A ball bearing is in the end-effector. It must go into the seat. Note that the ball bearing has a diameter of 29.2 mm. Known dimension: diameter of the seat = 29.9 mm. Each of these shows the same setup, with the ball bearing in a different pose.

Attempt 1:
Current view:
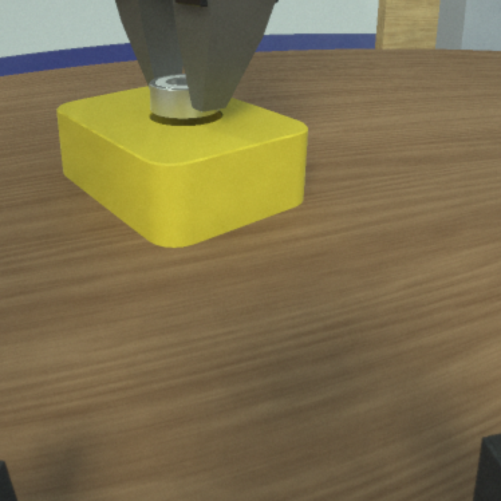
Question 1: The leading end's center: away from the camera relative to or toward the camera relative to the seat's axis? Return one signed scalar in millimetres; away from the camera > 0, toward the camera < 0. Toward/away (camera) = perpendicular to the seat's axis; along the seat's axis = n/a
0

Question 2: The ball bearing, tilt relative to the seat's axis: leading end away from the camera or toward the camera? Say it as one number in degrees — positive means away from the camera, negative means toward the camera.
0.1

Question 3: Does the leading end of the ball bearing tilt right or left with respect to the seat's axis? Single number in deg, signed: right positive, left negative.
-0.2
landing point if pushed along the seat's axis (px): [185, 114]

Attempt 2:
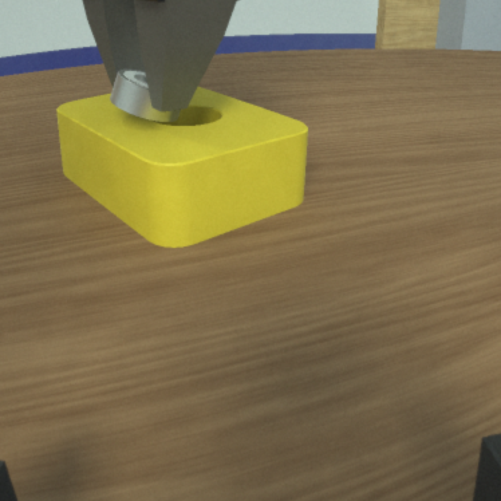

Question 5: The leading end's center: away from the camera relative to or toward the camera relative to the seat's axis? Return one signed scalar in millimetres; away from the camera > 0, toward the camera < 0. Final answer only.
-4

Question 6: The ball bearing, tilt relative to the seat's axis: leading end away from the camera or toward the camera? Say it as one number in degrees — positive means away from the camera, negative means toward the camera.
0.0

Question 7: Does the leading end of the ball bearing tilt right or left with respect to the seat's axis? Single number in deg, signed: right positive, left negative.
-19.7
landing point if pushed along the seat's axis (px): [144, 119]

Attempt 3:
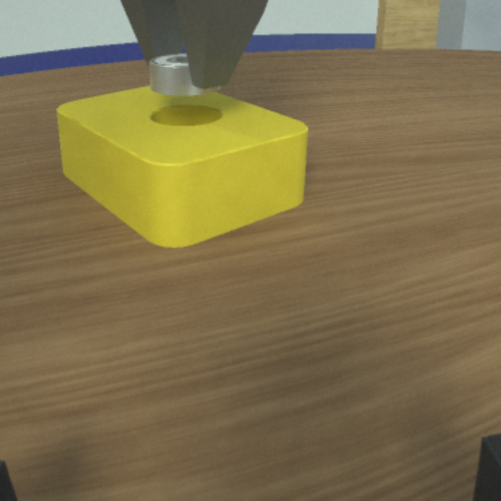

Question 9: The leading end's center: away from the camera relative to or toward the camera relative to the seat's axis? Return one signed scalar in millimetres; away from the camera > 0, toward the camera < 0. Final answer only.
0

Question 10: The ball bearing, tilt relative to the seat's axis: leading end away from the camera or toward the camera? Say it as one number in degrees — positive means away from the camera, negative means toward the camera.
-0.2

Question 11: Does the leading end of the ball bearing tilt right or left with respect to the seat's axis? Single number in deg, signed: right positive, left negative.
-0.3
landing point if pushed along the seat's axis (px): [185, 114]
